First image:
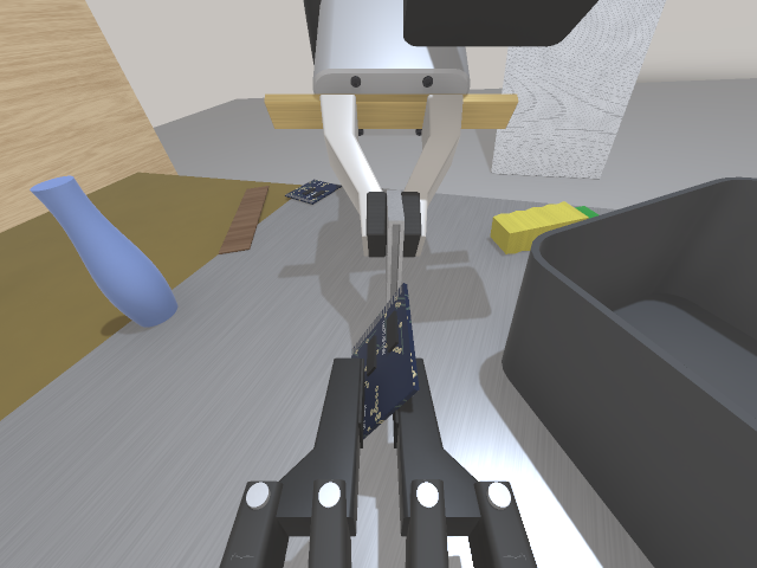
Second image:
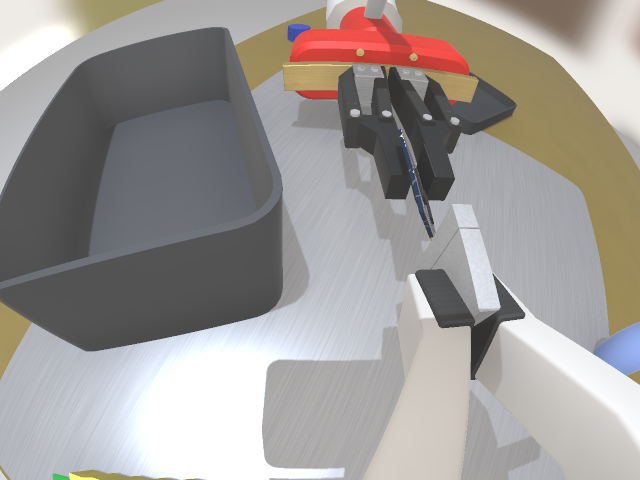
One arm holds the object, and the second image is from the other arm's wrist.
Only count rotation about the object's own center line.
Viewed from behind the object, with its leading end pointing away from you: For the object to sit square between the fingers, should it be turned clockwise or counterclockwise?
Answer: counterclockwise
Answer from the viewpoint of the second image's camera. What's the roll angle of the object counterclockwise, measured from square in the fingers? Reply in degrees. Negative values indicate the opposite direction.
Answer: 29.1
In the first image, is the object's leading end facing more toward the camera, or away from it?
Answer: away
